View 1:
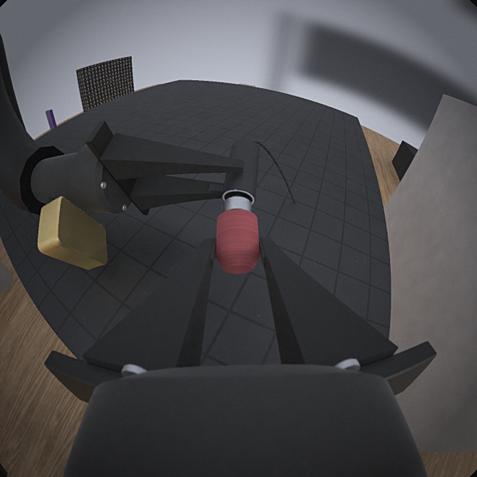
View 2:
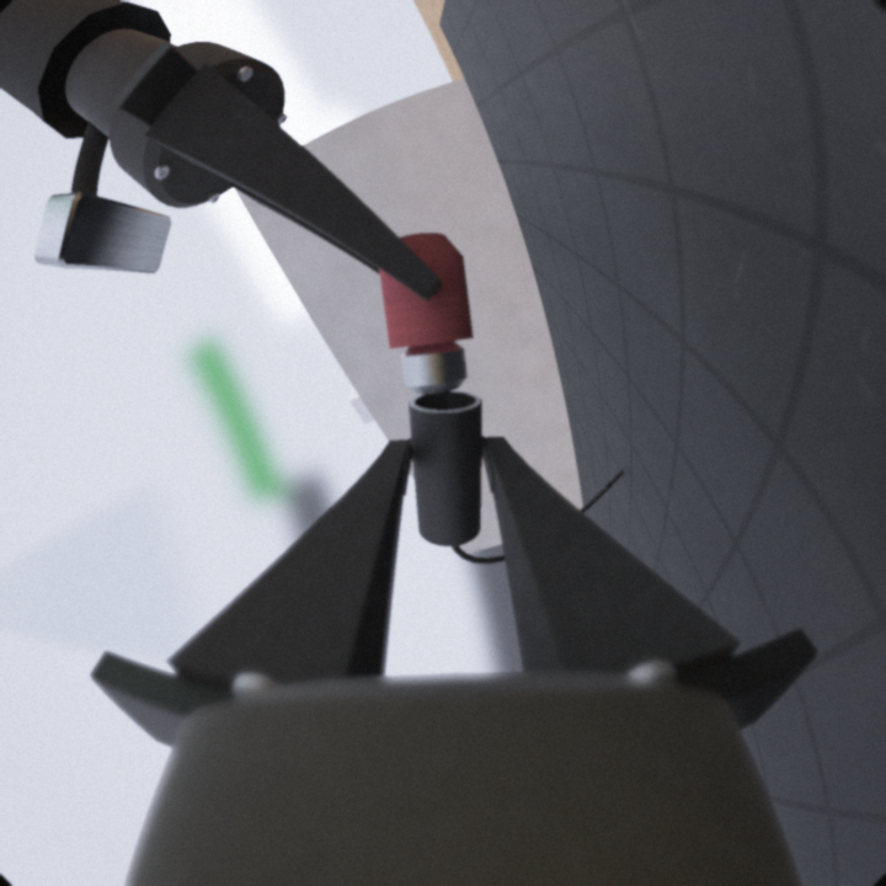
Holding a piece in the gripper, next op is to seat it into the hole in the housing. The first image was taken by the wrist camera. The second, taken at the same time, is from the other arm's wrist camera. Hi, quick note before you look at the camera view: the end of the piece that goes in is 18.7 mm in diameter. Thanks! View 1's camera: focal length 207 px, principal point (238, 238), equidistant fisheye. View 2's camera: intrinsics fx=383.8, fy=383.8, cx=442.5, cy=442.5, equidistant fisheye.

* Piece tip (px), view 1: (236, 201)
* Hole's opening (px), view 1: (238, 199)
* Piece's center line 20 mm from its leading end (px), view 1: (237, 229)
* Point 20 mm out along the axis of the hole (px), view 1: (234, 226)
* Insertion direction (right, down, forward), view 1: [0.12, -0.93, 0.35]
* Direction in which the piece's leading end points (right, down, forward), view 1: [-0.02, -0.90, 0.43]
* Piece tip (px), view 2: (437, 389)
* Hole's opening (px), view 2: (445, 400)
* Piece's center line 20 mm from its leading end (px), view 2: (429, 322)
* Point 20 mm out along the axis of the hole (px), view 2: (442, 334)
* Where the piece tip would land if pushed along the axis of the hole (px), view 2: (437, 401)
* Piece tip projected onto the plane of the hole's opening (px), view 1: (237, 197)

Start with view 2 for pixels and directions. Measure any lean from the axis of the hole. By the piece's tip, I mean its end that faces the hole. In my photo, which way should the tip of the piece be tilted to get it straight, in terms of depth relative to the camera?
Away from the camera

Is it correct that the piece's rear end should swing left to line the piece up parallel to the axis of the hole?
No

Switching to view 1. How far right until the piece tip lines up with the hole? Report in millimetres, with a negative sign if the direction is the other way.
+0.7
